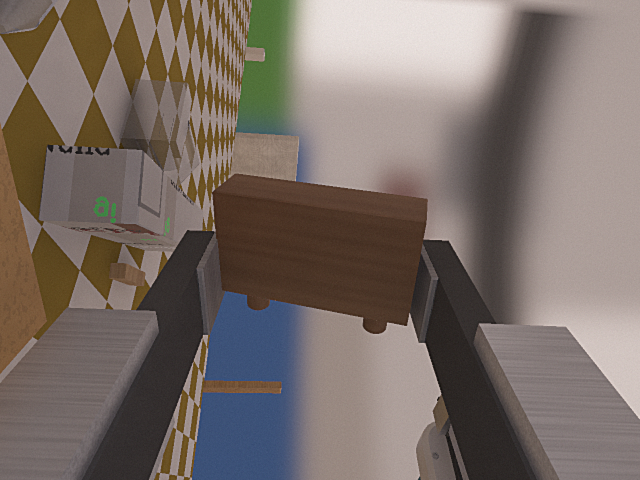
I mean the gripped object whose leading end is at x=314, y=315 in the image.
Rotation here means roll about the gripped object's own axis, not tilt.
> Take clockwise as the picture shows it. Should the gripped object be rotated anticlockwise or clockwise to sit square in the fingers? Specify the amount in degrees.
anticlockwise, 14°
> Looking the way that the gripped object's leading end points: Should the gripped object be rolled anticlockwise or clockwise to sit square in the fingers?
anticlockwise
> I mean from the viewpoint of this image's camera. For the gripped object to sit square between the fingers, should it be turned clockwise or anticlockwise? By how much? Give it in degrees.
anticlockwise, 14°
